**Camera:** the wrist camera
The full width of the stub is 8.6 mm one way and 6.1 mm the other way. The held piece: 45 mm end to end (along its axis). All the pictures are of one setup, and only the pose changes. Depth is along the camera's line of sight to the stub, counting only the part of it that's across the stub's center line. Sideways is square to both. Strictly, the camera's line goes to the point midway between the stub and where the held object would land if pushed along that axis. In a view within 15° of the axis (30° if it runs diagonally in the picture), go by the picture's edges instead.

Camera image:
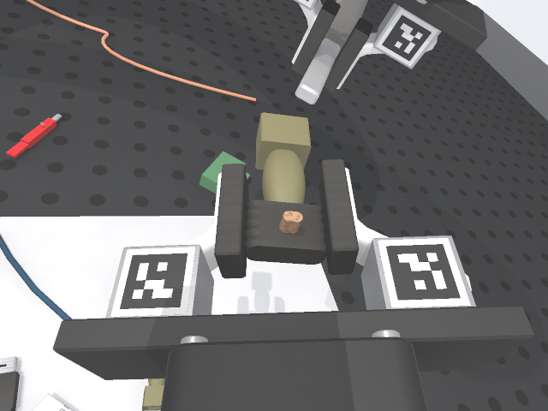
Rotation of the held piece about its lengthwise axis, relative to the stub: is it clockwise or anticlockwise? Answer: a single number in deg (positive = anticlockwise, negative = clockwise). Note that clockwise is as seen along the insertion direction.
12
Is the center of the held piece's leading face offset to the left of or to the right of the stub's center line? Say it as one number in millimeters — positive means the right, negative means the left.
-2.5
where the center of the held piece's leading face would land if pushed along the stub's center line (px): (304, 85)

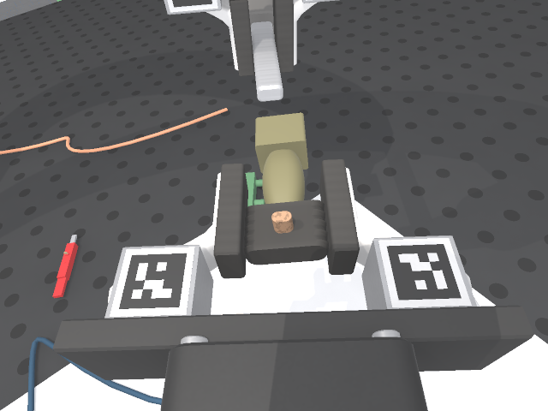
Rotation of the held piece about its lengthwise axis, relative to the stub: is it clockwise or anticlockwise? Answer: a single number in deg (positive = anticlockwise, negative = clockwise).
5
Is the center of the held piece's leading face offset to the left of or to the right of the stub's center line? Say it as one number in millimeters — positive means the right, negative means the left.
2.0
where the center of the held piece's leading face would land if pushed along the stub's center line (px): (277, 104)

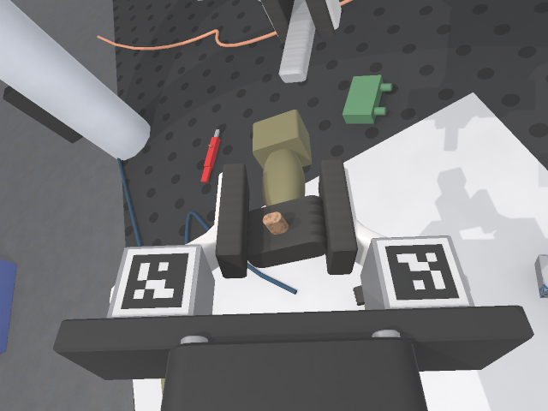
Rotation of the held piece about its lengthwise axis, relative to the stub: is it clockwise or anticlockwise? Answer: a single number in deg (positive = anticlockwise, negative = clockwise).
3
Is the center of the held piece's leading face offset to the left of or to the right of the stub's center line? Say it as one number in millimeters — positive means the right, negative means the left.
0.0
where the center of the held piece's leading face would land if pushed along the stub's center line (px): (291, 78)

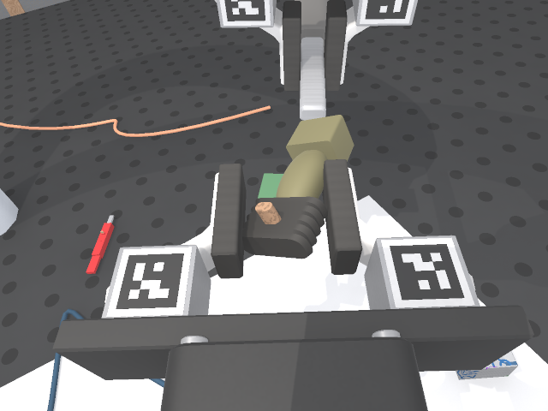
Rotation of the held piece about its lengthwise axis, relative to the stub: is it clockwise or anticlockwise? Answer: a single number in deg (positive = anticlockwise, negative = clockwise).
25
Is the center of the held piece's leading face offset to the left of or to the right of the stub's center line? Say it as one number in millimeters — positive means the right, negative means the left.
4.4
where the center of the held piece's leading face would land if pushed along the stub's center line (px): (326, 116)

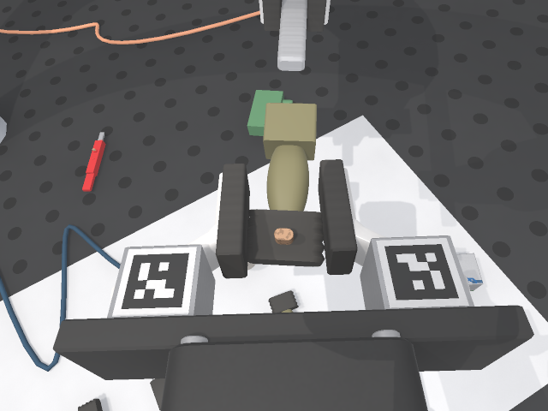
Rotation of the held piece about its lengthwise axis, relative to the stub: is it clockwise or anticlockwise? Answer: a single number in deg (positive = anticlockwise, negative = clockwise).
1
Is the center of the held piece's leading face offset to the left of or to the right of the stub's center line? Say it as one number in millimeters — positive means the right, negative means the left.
1.0
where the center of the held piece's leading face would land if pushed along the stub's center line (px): (293, 72)

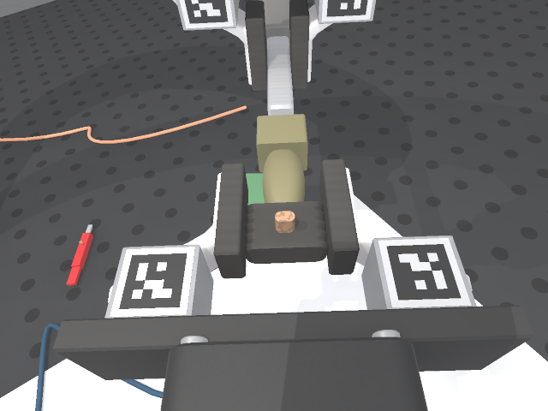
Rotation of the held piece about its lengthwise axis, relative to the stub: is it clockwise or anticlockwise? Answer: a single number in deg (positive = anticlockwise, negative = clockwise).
0
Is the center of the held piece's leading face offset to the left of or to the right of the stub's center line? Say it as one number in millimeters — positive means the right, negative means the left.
0.0
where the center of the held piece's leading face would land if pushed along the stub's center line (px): (280, 114)

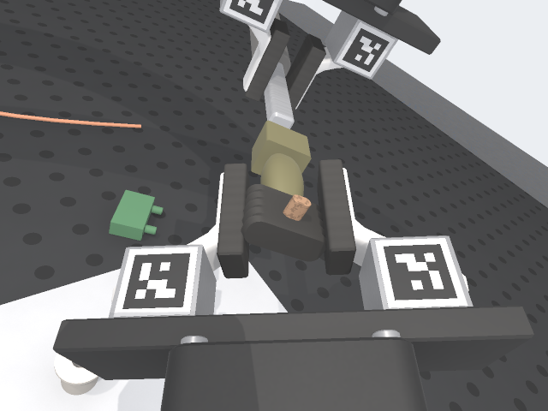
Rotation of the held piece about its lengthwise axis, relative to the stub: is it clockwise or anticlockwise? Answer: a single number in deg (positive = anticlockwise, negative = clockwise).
-1
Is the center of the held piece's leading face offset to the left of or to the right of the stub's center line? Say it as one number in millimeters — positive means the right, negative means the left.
-1.5
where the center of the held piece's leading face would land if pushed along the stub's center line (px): (276, 124)

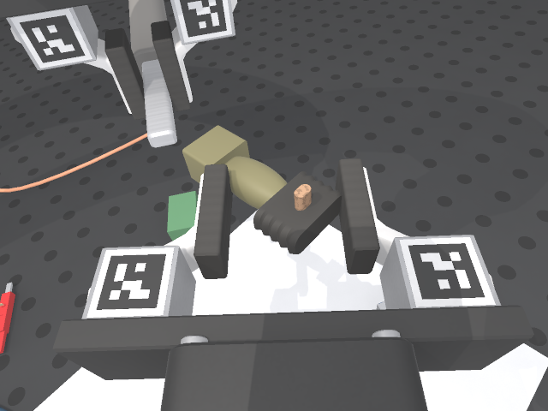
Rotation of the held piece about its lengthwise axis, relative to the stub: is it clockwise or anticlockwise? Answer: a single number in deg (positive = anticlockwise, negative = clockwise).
0
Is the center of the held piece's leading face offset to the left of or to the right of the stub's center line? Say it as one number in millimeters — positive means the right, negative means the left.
12.2
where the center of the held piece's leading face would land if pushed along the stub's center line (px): (201, 133)
